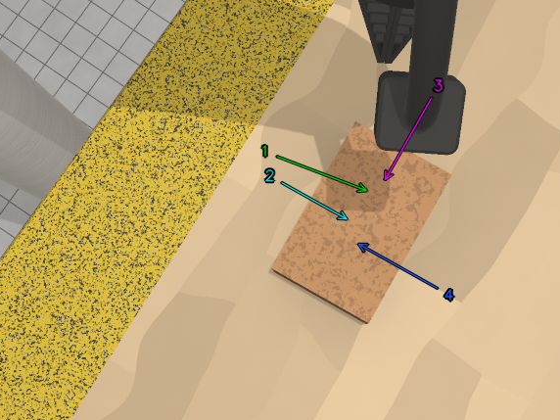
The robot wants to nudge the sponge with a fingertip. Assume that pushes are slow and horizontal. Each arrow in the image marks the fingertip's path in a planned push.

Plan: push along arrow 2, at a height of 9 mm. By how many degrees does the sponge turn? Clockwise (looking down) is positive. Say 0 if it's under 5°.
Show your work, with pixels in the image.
The push goes from (281, 182) to (346, 218).
In the image, it goes mostly right.
The center of mass is at (361, 224).
The push's line passes through the center of mass.
Pushing right, through the center of mass, slides it with almost no turn.
Answer: 0
